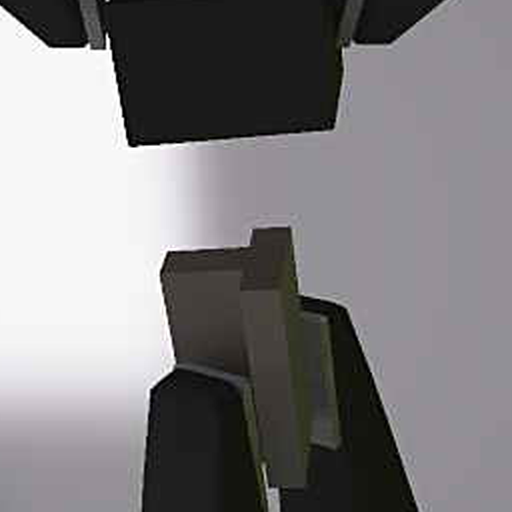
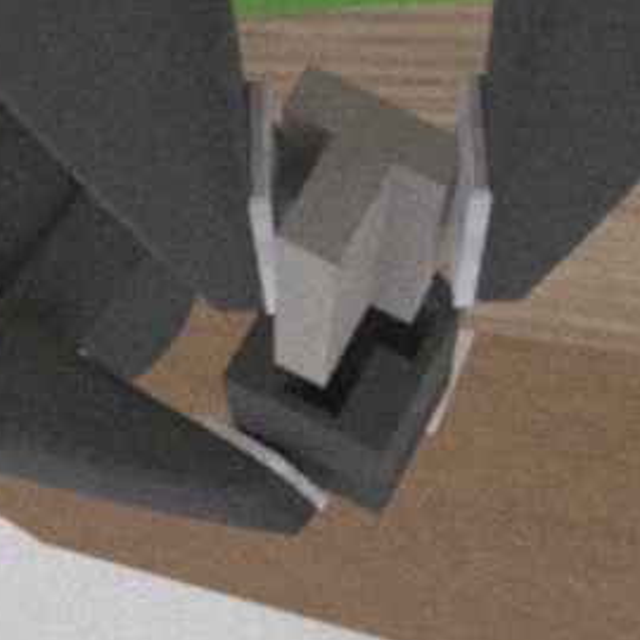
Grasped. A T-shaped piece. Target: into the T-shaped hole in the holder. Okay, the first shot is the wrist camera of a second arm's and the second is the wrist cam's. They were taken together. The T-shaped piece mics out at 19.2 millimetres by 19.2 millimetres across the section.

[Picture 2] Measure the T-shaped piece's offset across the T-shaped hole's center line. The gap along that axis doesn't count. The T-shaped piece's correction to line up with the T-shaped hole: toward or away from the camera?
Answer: Away
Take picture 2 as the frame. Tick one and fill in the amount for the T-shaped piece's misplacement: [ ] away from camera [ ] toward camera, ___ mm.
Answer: Toward camera, 7 mm
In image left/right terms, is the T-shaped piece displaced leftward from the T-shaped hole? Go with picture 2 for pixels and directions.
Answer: Yes
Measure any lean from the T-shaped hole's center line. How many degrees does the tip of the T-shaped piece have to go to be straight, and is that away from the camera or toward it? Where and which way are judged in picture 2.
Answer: 3°, toward the camera
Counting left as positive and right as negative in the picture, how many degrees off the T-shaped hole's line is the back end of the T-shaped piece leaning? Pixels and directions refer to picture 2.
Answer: -4°
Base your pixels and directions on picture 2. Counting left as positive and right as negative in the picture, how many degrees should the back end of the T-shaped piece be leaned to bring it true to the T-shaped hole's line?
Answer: 4°
